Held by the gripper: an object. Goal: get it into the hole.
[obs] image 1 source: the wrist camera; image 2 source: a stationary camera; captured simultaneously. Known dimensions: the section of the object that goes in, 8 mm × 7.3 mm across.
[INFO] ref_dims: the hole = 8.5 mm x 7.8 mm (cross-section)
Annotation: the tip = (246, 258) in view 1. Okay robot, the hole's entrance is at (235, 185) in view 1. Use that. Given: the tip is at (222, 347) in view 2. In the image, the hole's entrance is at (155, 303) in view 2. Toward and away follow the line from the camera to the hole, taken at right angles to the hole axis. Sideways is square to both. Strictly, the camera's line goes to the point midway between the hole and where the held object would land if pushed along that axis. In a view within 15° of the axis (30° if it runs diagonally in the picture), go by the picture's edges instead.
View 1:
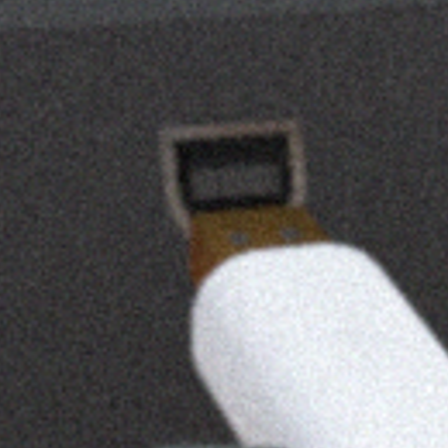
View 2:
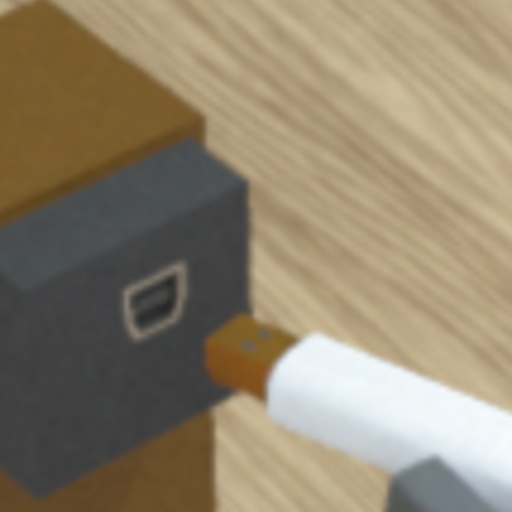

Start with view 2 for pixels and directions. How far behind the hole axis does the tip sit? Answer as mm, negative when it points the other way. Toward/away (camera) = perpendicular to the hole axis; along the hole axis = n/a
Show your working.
View 2: tip at (222, 347), hole at (155, 303)
View 1: tip at (246, 258), hole at (235, 185)
Let g be the gap along the axis, d the offset away from view 2's camera, and s the offset downward in view 2
s ≈ -1.0 mm
In view 2 it looks 10.9 mm out along the axis: 0.77 g + 0.64 d = 10.9
In view 1 it looks 1.3 mm across the axis (right is positive): 0.73 d - 0.69 s = 1.3
Solving: g = 13.5 mm, d = 0.8 mm
So: 0.8
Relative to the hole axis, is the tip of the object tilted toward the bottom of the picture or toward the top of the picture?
down
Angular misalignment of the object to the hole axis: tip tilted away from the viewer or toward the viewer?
toward
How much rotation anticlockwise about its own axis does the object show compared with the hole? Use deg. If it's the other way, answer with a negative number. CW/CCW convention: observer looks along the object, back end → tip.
-4
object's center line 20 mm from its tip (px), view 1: (320, 365)
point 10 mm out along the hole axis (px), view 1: (229, 238)
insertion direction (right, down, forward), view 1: [0.01, -0.44, 0.90]
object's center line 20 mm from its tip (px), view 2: (342, 398)
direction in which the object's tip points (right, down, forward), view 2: [-0.86, -0.30, 0.42]
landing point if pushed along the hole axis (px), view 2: (162, 300)
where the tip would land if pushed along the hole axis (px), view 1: (252, 185)
